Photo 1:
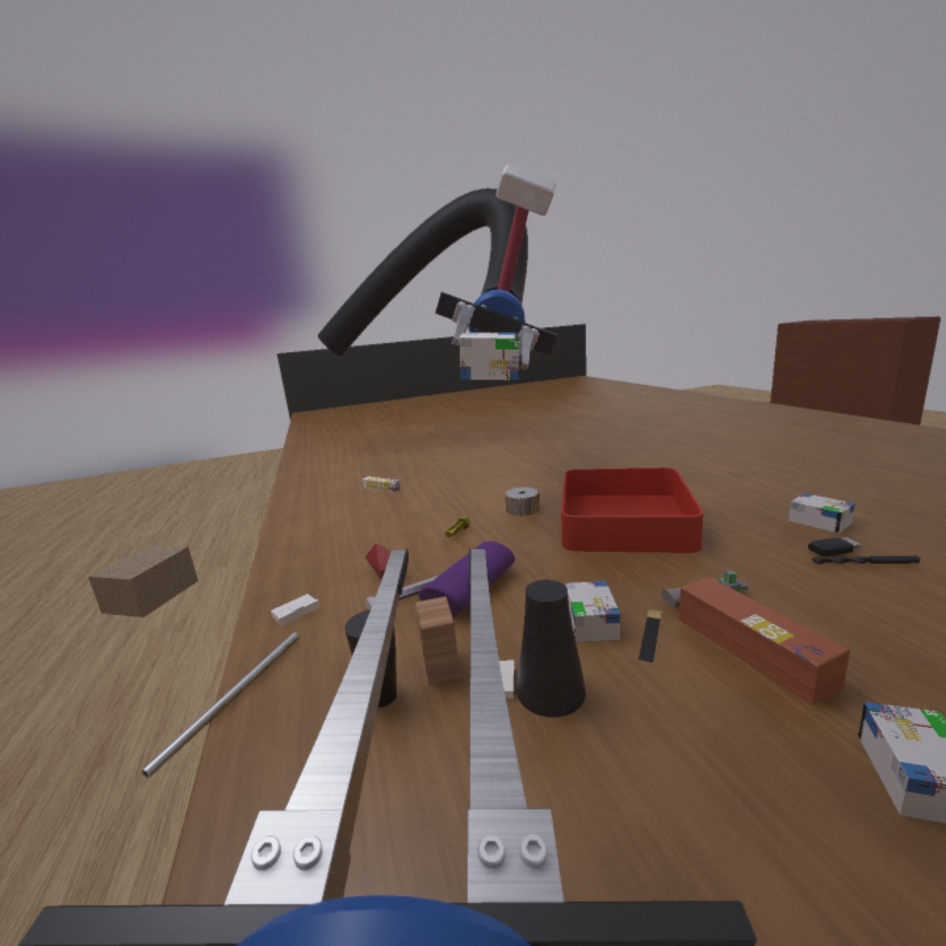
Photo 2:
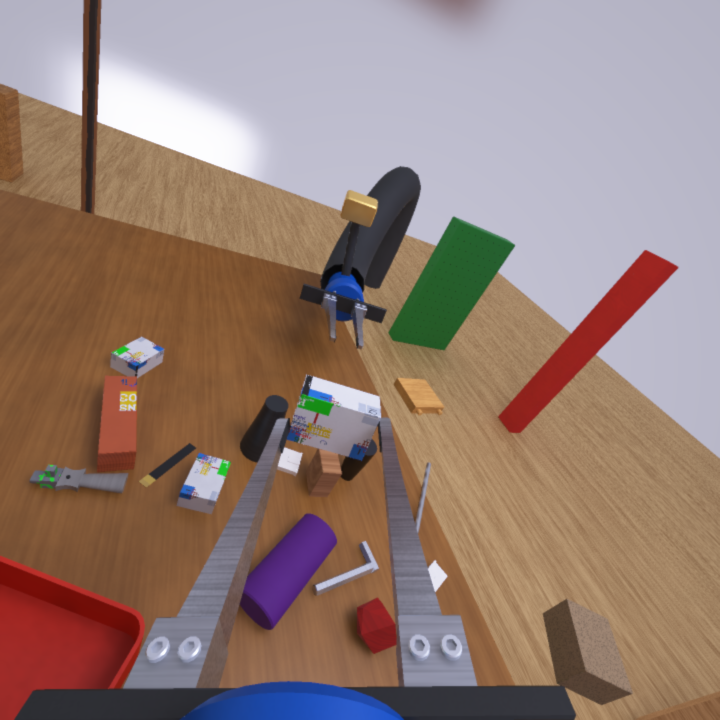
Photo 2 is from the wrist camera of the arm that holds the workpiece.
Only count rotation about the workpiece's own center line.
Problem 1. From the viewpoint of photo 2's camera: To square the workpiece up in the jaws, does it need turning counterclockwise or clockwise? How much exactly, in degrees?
counterclockwise, 20°

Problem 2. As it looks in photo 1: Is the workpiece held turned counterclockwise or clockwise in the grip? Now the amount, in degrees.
counterclockwise, 20°

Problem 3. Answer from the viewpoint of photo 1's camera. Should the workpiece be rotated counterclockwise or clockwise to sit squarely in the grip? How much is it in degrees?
clockwise, 20°

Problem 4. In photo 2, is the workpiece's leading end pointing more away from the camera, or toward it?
away

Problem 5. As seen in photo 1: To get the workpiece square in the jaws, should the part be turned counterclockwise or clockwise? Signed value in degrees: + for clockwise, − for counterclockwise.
20
